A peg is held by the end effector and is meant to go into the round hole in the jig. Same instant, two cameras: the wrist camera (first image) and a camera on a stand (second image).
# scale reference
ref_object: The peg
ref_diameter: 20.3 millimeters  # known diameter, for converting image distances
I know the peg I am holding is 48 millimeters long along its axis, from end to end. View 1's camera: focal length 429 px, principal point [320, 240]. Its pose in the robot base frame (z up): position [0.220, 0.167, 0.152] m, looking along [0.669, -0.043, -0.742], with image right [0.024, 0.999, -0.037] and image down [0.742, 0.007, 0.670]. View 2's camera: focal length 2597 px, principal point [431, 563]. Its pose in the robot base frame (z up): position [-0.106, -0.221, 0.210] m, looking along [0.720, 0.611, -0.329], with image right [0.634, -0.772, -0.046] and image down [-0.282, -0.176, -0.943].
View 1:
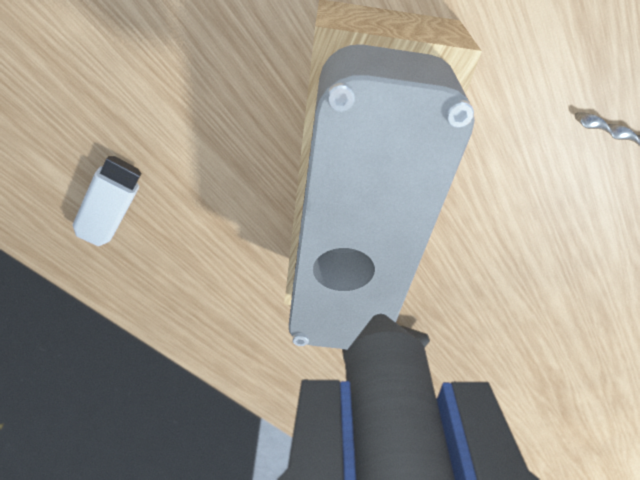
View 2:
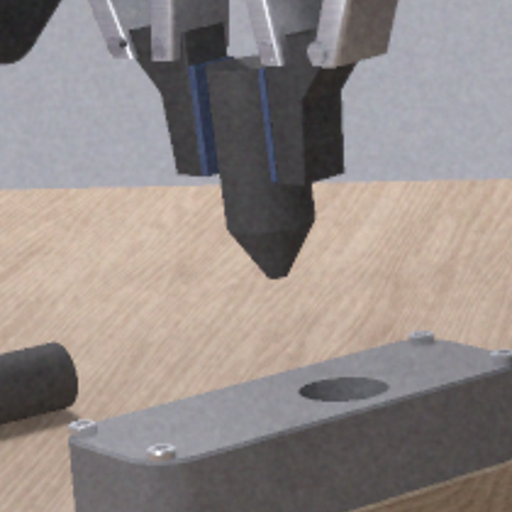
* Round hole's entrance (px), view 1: [343, 270]
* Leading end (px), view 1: [379, 319]
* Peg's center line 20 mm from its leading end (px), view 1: [388, 385]
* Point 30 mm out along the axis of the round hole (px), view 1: [344, 346]
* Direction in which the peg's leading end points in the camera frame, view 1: [0.00, -0.64, 0.77]
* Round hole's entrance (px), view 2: [343, 389]
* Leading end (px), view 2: [277, 276]
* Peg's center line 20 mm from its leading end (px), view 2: [267, 189]
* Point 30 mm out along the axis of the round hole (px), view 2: [336, 261]
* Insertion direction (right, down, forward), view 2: [0.05, 0.94, 0.33]
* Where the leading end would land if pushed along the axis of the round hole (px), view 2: [285, 393]
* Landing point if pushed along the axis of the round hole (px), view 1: [374, 250]

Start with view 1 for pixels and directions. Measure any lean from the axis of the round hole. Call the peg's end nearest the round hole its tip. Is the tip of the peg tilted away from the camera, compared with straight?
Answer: Yes

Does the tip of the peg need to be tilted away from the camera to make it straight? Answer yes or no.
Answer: no

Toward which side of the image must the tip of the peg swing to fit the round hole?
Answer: Right

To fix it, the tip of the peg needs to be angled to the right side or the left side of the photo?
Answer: It needs to be angled to the right side.

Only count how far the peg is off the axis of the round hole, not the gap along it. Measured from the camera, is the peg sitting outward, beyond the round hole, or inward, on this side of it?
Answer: Inward

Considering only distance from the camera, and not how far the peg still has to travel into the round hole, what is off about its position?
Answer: It is too close to the camera

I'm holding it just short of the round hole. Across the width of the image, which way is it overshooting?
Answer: To the right.
